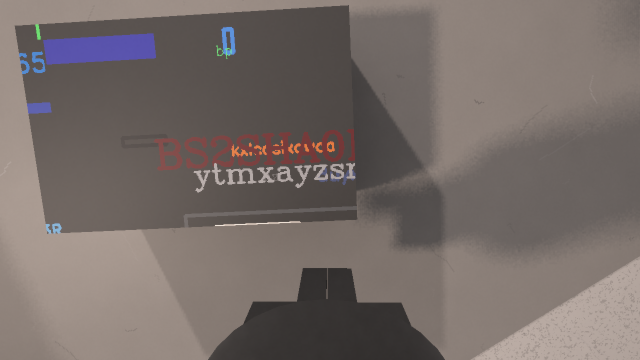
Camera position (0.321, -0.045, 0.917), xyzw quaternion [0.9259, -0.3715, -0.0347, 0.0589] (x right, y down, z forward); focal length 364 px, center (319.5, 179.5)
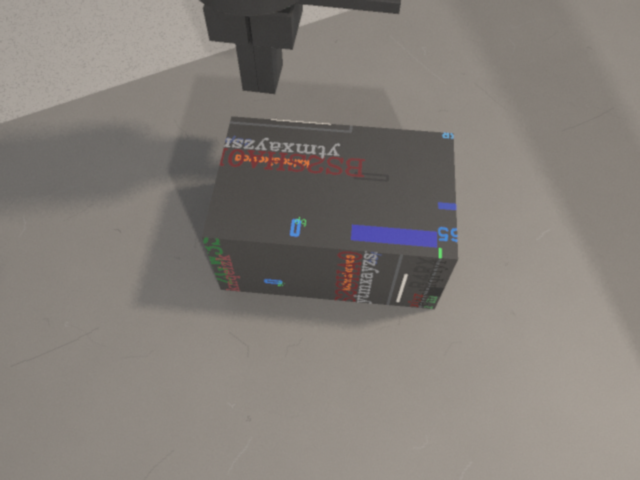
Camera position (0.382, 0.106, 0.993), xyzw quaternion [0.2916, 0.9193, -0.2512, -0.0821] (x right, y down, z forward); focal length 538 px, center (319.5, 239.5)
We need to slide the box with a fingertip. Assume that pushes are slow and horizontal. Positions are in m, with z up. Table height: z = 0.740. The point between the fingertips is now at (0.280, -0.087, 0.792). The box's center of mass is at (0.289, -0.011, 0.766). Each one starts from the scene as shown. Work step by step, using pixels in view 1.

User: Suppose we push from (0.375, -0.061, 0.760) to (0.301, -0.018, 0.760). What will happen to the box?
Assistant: Center of mass: (214, 126)
Path: (448, 69) to (251, 118)
The line of the push goes through the center of mass.
That leaves almost no lever to turn it.
Answer: It slides along with almost no turn.

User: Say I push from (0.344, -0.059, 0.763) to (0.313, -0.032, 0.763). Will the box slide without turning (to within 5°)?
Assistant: Center of mass: (214, 126)
Path: (391, 117) to (291, 122)
The line of the push goes through the center of mass.
That leaves almost no lever to turn it.
Answer: Yes
